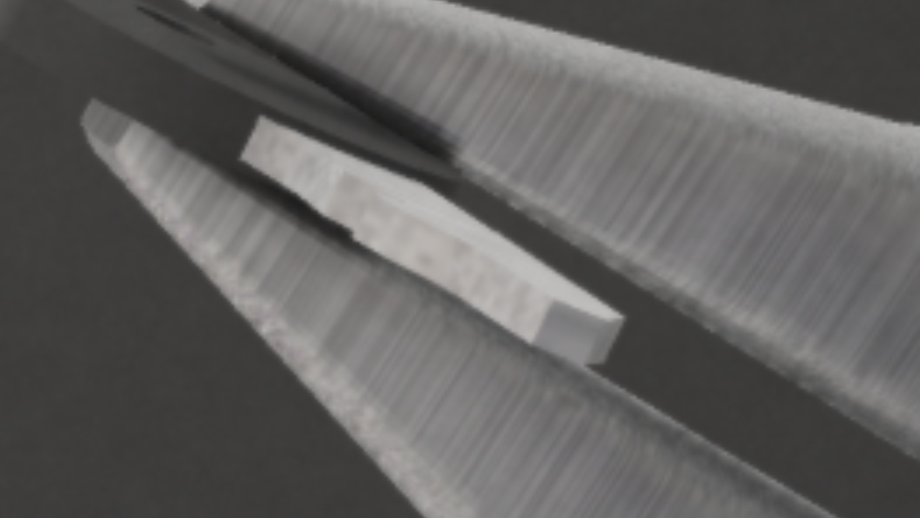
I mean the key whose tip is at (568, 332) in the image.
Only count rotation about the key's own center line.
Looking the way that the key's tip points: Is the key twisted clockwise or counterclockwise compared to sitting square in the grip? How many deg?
7° clockwise

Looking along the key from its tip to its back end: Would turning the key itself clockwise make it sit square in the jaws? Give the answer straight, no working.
Yes

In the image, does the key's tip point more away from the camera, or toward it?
Toward

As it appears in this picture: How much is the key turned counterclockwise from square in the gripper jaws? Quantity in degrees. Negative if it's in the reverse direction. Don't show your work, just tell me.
7
